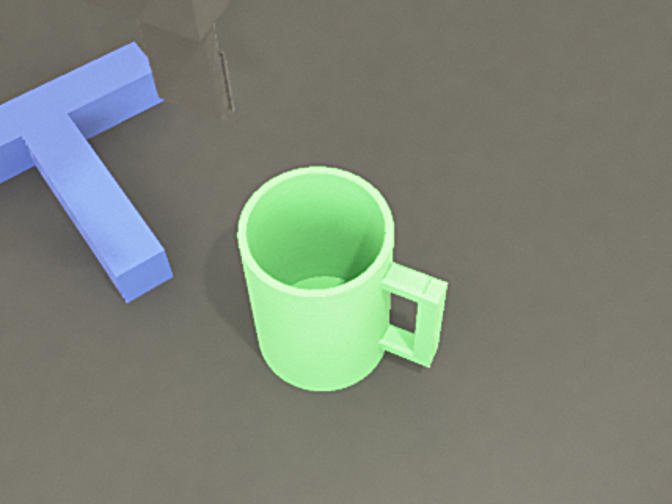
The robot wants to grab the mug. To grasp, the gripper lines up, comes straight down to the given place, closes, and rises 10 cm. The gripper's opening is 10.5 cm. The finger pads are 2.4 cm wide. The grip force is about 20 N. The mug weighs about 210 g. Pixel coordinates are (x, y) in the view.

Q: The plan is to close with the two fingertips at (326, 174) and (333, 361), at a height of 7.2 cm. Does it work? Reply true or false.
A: true
